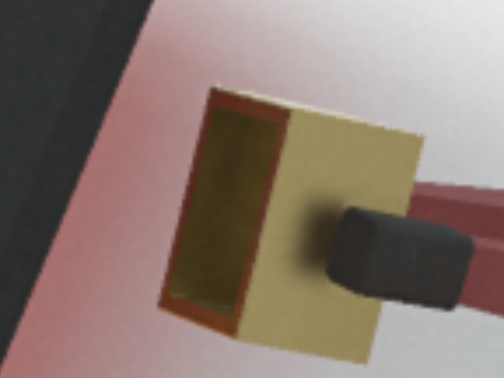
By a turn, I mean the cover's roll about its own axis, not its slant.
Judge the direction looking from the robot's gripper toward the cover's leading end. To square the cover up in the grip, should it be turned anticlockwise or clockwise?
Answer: anticlockwise
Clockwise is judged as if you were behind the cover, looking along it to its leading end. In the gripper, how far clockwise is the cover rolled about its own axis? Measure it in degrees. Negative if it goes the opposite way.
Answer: +5
